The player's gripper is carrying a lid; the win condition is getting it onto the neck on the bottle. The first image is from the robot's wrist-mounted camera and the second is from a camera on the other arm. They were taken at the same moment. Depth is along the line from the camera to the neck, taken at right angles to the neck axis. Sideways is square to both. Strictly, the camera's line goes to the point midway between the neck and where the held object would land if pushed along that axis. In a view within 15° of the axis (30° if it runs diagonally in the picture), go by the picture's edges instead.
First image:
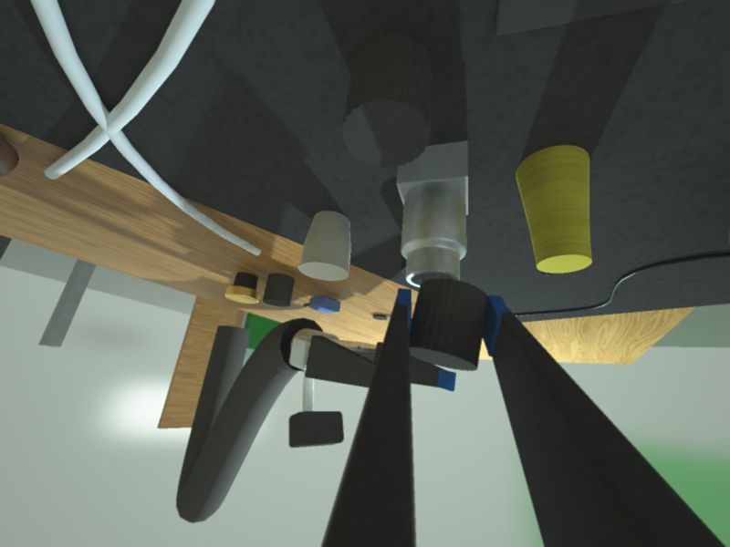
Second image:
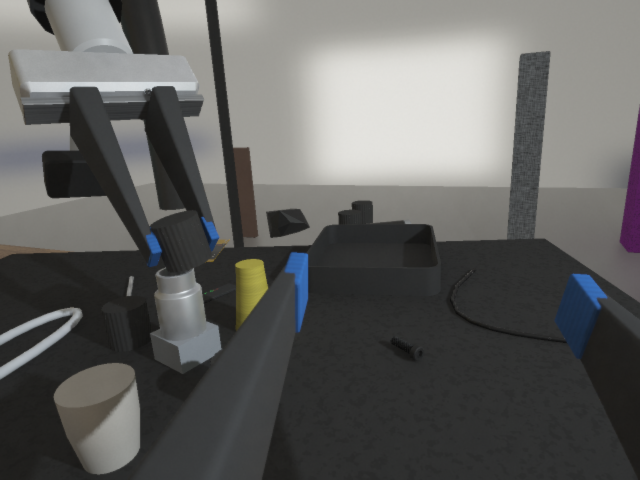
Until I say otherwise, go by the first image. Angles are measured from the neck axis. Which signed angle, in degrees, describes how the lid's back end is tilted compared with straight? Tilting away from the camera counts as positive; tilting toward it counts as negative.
-4°
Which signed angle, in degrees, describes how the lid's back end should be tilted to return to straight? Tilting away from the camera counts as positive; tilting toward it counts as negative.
+4°
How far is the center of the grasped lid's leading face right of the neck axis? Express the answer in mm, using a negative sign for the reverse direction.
+8.9
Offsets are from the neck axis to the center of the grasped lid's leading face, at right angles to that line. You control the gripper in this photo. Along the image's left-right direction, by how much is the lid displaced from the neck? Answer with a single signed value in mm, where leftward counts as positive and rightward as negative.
-8.9 mm
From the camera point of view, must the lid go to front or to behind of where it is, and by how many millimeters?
To front, 4.1 mm
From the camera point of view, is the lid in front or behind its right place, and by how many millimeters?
Behind, 4.1 mm
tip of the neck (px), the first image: (432, 280)
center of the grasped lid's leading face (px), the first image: (453, 293)
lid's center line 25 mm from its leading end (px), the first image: (441, 349)
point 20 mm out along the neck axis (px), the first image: (431, 325)
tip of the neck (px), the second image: (174, 270)
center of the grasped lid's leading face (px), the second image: (189, 261)
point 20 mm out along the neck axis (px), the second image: (169, 240)
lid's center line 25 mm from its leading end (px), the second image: (175, 225)
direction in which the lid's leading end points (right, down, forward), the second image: [0.23, 0.91, 0.35]
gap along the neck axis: 4.3 mm
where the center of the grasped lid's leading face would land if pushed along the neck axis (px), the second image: (190, 267)
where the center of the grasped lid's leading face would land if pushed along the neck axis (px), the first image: (453, 284)
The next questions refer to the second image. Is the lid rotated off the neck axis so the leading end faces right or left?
right
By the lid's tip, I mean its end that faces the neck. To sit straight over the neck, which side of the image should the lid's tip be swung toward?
Left
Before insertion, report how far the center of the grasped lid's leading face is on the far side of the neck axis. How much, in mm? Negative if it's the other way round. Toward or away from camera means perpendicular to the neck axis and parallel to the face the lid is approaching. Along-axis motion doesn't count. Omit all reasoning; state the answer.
+0.6
